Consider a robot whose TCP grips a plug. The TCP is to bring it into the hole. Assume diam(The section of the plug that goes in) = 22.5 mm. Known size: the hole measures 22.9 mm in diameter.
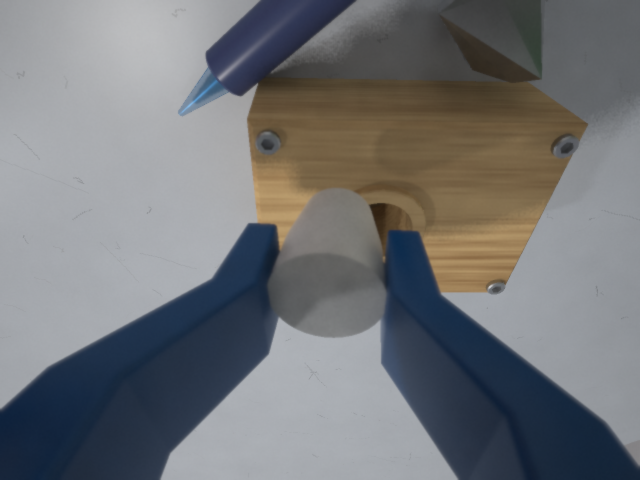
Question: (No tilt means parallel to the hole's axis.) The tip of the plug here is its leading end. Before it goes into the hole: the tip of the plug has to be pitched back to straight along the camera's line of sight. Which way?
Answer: Toward the lens
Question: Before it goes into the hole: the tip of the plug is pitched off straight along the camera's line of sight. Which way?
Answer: Away from the lens
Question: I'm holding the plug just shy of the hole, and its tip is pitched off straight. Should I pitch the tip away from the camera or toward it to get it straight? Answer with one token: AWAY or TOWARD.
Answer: TOWARD
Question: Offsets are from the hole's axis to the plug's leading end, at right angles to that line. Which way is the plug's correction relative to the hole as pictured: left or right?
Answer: Right
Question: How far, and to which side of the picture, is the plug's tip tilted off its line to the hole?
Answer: 7.5° to the right
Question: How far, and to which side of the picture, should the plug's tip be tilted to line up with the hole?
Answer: 7.5° to the left
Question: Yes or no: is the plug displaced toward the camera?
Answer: Yes
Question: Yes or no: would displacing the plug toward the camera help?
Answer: No
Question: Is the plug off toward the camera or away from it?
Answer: toward
